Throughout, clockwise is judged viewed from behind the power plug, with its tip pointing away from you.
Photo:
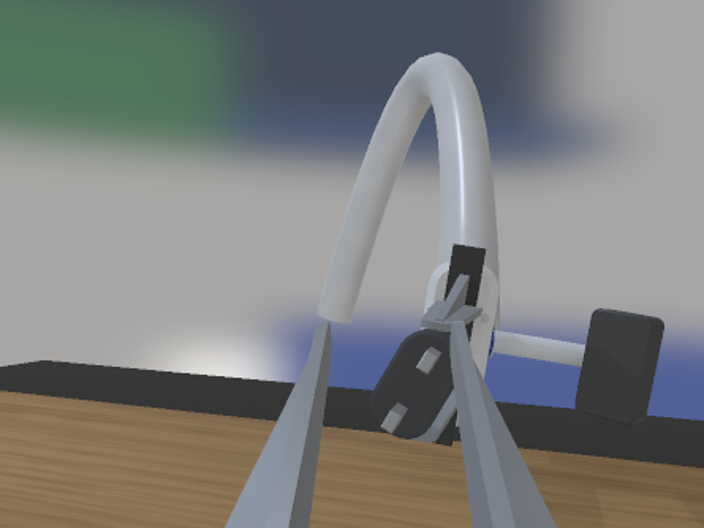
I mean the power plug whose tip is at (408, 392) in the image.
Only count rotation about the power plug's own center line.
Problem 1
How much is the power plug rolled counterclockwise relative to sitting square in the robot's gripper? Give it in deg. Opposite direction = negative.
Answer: 21
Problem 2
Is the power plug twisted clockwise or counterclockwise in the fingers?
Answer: Counterclockwise
